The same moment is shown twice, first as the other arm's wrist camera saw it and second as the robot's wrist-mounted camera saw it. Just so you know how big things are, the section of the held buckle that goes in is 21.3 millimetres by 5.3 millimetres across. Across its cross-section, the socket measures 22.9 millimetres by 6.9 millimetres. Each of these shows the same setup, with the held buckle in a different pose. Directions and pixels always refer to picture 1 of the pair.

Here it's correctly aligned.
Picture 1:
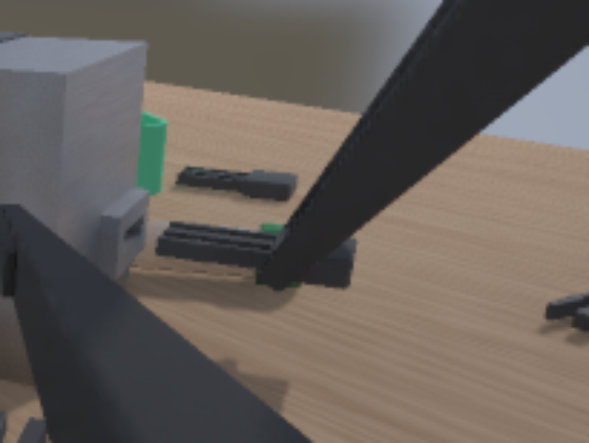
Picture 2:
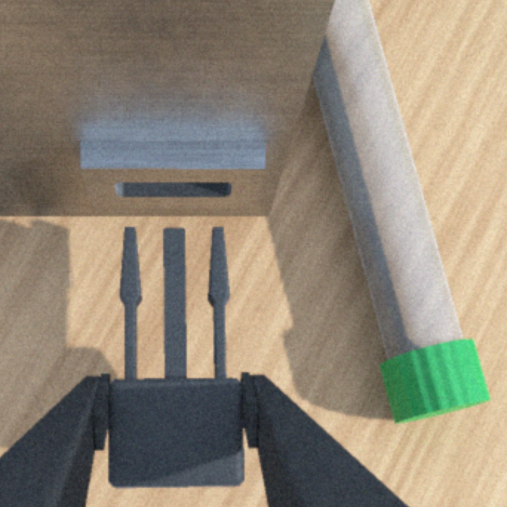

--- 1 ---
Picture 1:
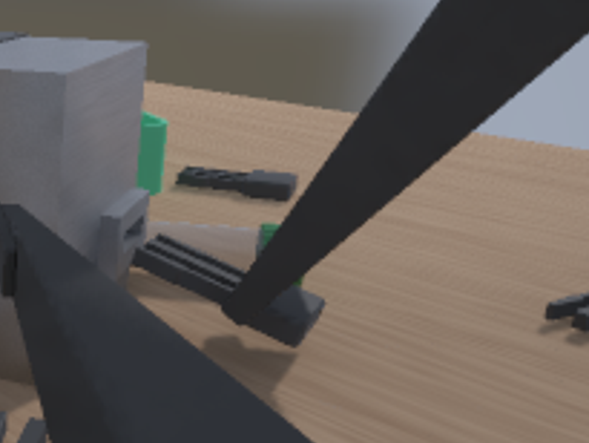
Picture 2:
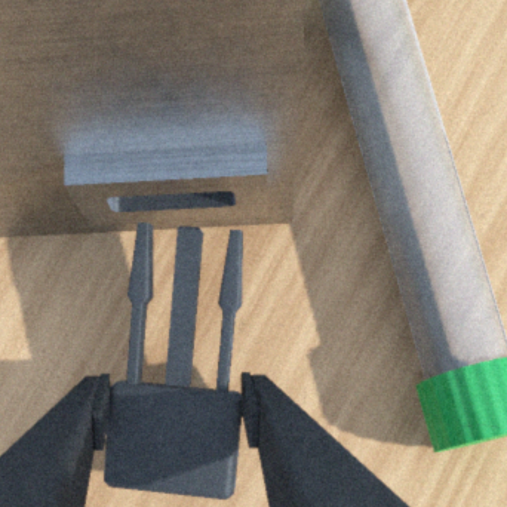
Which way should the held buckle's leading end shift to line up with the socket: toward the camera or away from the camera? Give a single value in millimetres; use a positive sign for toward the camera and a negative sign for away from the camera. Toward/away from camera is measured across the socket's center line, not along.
4
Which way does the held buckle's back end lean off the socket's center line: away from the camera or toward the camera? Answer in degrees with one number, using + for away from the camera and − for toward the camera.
-3
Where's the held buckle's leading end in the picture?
(145, 247)
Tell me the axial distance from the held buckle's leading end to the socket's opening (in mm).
3 mm

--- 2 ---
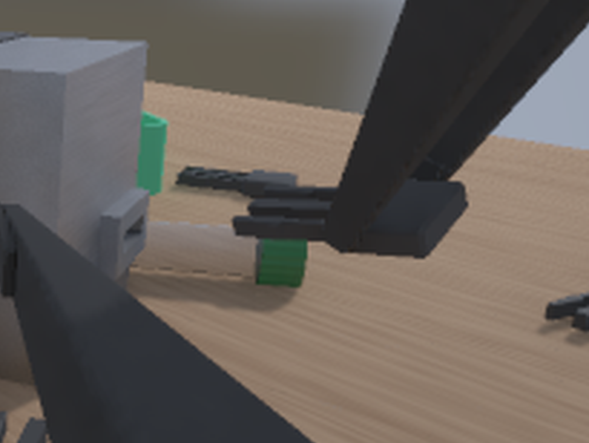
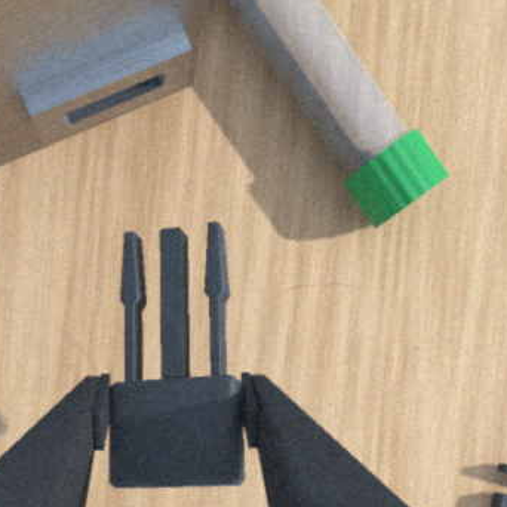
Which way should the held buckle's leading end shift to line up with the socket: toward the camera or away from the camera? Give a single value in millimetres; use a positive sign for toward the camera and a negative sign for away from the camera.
-4
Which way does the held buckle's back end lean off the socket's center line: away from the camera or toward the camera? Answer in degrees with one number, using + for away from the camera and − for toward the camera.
-25
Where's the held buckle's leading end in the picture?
(251, 210)
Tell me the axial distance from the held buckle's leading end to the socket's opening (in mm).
32 mm

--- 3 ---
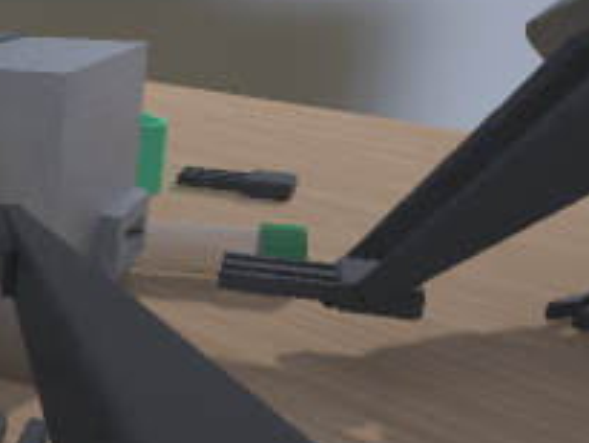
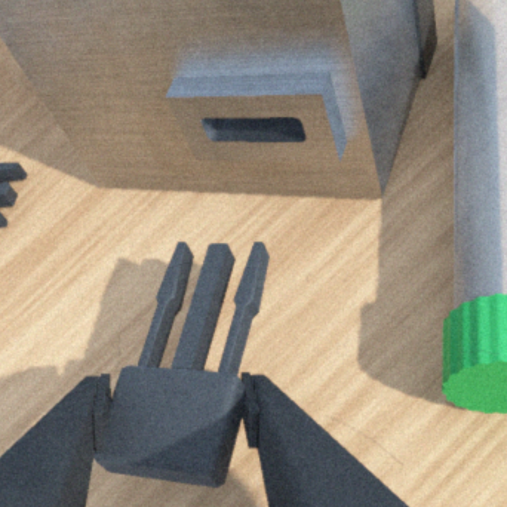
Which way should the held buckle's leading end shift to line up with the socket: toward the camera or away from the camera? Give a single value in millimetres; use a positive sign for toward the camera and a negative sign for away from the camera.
2
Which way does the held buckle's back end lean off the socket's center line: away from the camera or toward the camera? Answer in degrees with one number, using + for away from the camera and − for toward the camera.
5
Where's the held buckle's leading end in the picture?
(221, 269)
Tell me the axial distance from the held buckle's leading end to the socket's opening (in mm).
25 mm

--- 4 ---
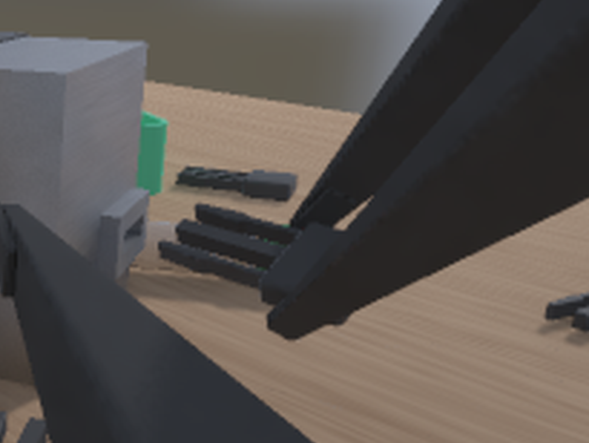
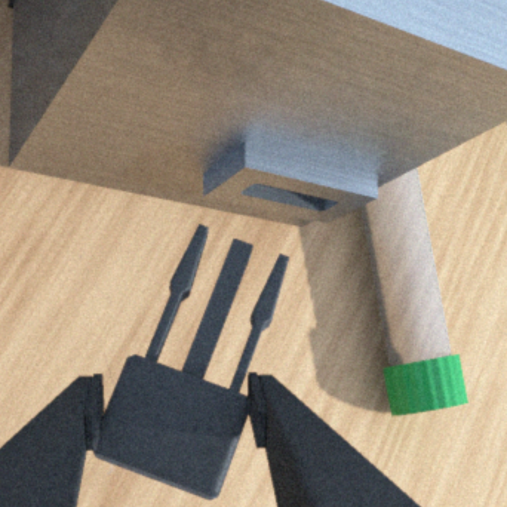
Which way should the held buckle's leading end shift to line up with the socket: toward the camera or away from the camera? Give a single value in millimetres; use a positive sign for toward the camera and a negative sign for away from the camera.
-19
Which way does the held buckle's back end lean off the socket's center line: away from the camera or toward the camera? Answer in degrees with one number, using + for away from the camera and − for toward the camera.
-20
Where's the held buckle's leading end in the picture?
(179, 230)
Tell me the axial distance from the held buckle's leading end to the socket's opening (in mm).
16 mm
